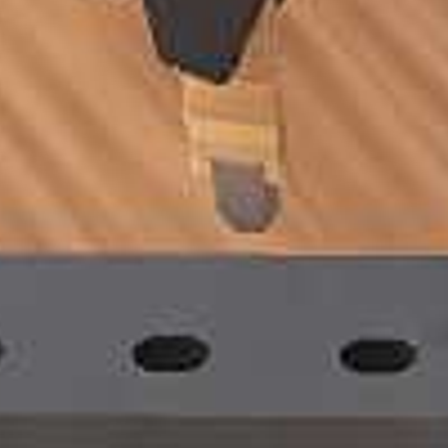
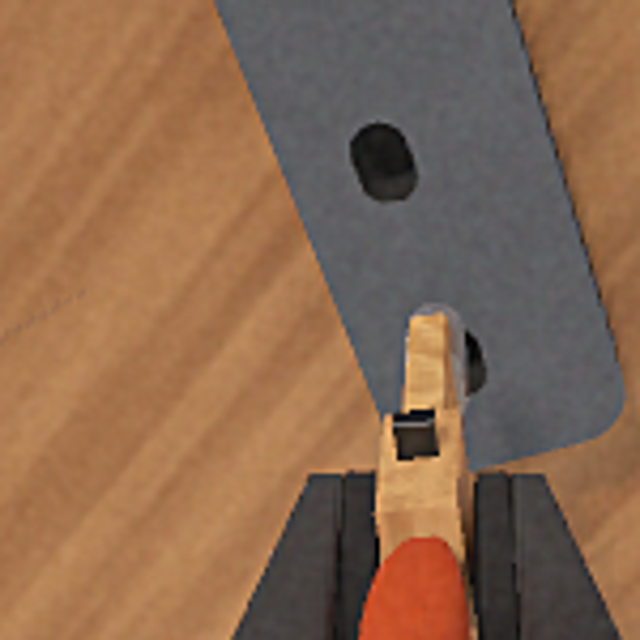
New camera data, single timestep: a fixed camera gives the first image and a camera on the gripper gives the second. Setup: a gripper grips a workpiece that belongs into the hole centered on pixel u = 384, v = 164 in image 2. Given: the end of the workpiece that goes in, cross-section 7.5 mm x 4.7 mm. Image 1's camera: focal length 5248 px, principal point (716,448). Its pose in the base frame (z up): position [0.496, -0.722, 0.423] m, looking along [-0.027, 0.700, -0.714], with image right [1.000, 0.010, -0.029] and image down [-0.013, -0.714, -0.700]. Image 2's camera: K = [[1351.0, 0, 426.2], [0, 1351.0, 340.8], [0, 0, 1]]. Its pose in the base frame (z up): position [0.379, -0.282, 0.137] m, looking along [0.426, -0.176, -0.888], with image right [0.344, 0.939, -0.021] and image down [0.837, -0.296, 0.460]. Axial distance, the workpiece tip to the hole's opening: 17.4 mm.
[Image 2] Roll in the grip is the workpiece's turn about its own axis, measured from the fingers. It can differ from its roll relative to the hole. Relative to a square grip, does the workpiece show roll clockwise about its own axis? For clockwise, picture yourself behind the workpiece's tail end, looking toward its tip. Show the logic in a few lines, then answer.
Across its tip, its midline runs from (423,327) to (454,323)
Square in the fingers, that would run from (423,325) to (454,325)
So it's rolled about 8° counterclockwise
Answer: no
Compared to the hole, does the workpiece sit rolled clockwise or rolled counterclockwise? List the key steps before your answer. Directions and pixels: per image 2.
Across its tip, its midline runs from (423,327) to (454,323)
Matched to the hole, that would run from (424,329) to (453,321)
So it's rolled about 10° clockwise
Answer: clockwise
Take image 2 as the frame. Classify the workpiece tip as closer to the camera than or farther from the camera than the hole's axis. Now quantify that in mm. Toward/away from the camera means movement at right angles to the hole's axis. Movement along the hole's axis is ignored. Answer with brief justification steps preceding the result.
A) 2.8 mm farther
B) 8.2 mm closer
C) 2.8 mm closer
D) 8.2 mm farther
Image 2: tip at (438,325), hole at (384,164)
Image 1: tip at (249,224), hole at (171,352)
Let g be the gap along the axis, d the offset away from image 2's camera, and s the offset to the right in image 2
s ≈ 6.3 mm
In image 2 it looks 13.4 mm out along the axis: 0.35 g + 0.94 d - 0.06 s = 13.4
In image 1 it looks 12.8 mm out along the axis: 0.72 g - 0.4 d + 0.57 s = 12.8
Solving: g = 17.3 mm, d = 8.2 mm
Answer: D
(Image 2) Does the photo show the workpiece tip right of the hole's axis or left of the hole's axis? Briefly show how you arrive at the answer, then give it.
Tip at (438,325), hole at (384,164)
Gap along the axis ≈ 17.4 mm
Pushed straight in, it lands at (441,248)
Its miss has a component of 63.3 px right
Scale that way ≈ 10.05 px/mm
Offset = 63.3 / 10.05 = 6.3 mm
Answer: right
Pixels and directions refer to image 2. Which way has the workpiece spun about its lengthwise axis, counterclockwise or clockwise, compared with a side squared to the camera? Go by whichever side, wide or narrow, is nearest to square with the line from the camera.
counterclockwise
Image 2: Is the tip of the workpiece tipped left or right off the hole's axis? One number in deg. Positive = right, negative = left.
0
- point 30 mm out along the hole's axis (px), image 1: (143,154)
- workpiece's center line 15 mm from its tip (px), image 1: (236,123)
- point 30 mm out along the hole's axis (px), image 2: (365,296)
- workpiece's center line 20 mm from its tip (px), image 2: (433,444)
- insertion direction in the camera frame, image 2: [0.02, -0.46, 0.89]
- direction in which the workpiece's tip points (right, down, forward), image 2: [0.03, -0.46, 0.89]
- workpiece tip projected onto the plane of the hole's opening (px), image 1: (264,337)
